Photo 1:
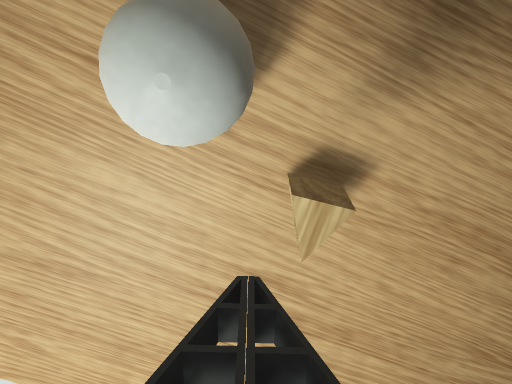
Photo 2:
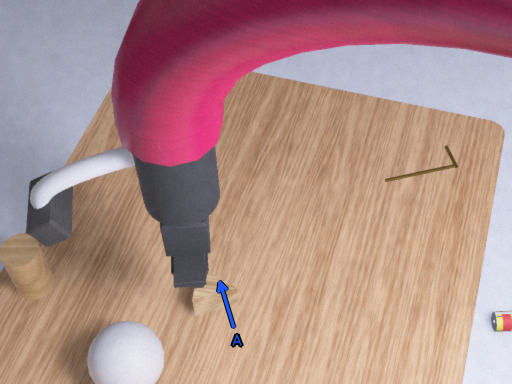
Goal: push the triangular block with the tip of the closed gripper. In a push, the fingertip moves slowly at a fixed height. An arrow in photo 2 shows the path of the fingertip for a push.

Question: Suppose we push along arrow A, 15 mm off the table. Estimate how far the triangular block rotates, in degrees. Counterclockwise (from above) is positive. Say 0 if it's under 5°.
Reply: 66
